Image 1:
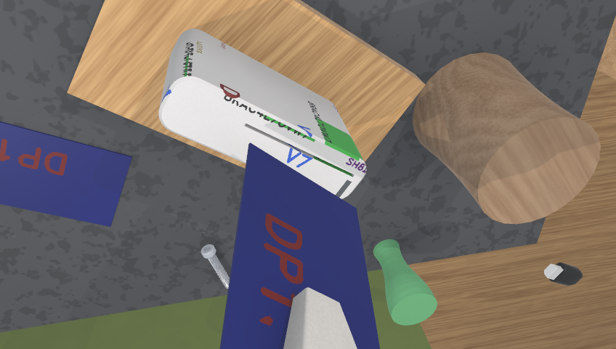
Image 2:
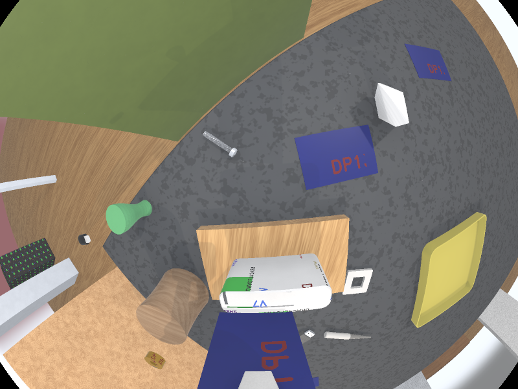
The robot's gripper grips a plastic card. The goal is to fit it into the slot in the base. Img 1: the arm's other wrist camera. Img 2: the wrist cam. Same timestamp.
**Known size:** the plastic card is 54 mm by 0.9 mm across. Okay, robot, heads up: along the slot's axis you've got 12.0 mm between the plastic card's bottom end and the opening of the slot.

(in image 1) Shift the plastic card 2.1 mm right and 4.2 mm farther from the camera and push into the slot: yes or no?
No. That move goes the wrong way. Tilt the plastic card's tail end 9° right, pivoting on its tip. Turn it 5° counterclockwise, as seen from its tail end. Shift the plastic card 2.1 mm right and 4.2 mm closer to the camera. Then guide it straight in.

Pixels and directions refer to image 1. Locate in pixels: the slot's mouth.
(302, 151)

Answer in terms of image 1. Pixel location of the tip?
(305, 177)

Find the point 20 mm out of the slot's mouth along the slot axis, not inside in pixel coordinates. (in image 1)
(311, 179)

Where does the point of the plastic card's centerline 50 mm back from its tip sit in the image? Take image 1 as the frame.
(309, 278)

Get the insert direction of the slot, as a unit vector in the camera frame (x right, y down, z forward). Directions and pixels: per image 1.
[-0.17, -0.55, 0.82]

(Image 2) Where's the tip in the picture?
(255, 313)

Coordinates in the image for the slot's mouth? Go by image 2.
(259, 307)

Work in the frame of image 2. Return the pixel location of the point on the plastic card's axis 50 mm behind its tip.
(256, 363)

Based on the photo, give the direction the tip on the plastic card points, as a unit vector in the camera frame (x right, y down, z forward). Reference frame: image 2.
[-0.01, -0.01, 1.00]

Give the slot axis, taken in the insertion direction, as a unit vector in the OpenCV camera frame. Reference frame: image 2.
[0.07, -0.15, 0.99]

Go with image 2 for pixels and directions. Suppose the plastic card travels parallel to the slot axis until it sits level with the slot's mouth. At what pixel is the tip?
(257, 303)

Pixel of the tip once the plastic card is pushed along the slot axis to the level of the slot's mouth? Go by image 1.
(300, 161)
